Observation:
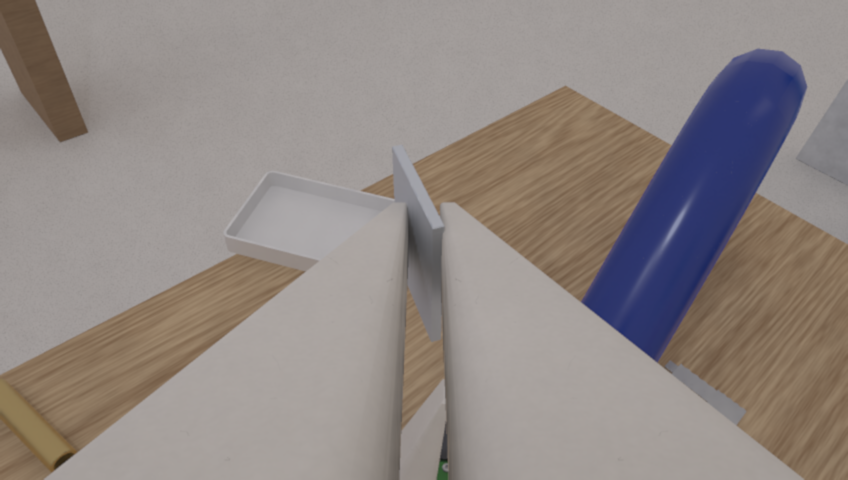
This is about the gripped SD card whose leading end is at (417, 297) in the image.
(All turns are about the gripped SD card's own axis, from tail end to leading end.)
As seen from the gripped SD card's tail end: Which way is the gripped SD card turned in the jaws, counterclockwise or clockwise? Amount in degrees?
18 degrees counterclockwise
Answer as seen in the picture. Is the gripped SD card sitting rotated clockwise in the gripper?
no
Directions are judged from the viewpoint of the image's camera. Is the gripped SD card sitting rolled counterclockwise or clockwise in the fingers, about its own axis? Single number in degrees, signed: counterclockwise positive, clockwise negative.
18
